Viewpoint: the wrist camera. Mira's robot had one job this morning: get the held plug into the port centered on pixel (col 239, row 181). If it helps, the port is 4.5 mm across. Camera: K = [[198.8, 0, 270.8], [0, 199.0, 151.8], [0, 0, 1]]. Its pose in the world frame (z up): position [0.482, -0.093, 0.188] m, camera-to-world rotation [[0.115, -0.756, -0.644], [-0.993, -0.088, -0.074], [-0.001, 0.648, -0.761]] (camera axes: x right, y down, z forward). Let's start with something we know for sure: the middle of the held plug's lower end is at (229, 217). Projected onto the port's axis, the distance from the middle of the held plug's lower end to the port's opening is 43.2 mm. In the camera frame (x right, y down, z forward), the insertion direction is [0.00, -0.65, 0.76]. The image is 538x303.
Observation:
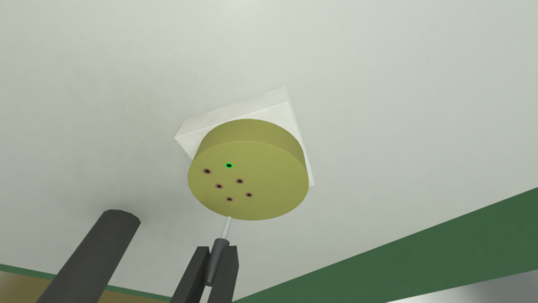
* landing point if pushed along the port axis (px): (237, 173)
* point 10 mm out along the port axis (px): (238, 190)
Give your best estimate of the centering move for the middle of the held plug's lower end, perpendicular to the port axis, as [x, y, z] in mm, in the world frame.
[-10.6, -2.0, 0.0]
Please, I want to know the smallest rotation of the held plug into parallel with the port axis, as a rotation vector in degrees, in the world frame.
[6, -2, 0]
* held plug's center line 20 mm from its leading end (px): (221, 245)
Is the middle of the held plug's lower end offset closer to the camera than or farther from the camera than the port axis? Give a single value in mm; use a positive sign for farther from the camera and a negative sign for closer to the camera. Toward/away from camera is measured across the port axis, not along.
-10
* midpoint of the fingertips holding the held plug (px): (219, 254)
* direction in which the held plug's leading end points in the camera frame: [0.10, -0.61, 0.79]
